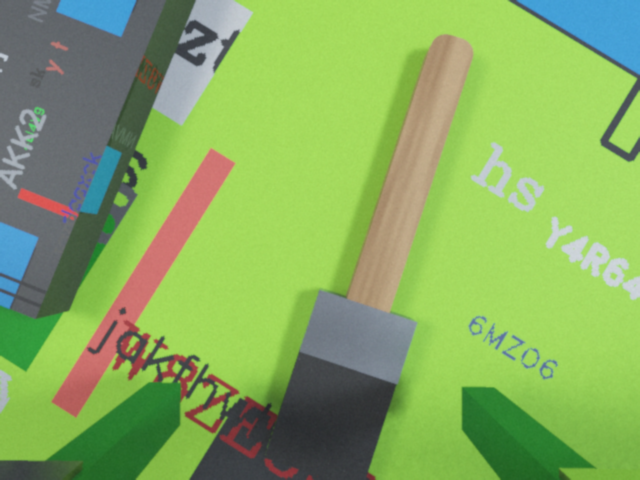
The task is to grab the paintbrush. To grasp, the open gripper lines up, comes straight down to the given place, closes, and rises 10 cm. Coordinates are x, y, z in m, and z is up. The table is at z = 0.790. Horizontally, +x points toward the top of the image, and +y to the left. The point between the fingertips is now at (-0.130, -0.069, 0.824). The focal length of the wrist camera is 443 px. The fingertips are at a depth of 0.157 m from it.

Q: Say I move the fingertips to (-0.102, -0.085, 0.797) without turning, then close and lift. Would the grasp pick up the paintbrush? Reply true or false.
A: true

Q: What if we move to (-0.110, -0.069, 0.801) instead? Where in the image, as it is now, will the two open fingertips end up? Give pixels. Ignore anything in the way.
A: (200, 332) and (441, 335)

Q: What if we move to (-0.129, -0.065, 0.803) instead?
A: (188, 382) and (432, 386)

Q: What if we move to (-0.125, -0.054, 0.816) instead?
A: (147, 381) and (411, 385)

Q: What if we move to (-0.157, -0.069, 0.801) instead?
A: (200, 448) and (442, 452)
